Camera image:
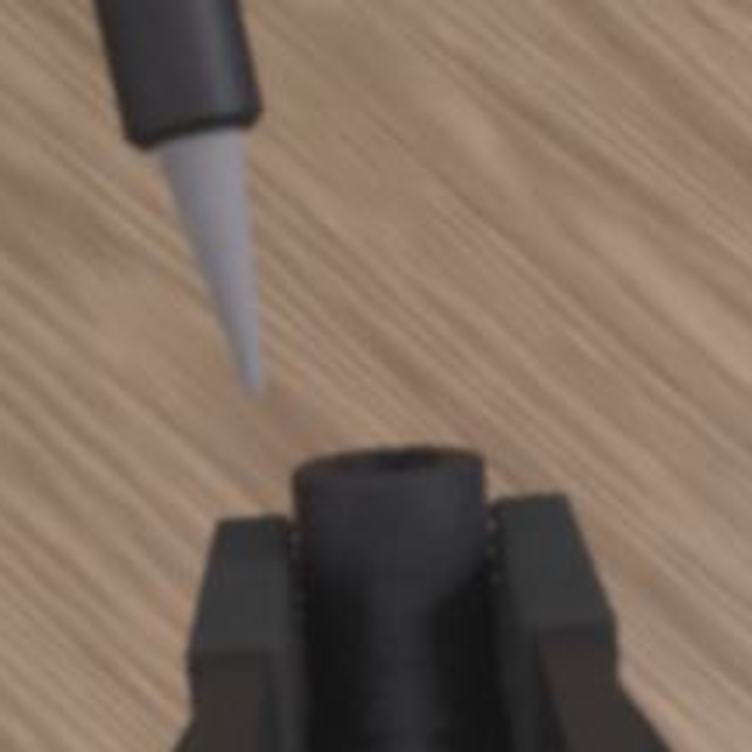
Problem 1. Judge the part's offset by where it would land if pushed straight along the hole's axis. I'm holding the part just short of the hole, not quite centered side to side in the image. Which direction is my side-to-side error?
Leftward.

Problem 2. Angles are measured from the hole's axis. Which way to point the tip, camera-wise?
Away from the camera.

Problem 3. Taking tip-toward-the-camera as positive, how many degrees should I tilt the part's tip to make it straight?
-5 degrees

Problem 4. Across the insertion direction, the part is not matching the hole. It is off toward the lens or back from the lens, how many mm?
Toward the lens, 10 mm.

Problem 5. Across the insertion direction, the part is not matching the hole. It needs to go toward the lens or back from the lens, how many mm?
Back from the lens, 10 mm.

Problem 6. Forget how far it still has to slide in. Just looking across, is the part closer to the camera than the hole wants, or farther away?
closer

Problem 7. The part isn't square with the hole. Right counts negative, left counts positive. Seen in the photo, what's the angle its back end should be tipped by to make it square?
-8°

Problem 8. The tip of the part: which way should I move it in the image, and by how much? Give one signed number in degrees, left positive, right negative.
8°

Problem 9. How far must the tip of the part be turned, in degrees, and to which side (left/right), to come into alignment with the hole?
8 degrees, left
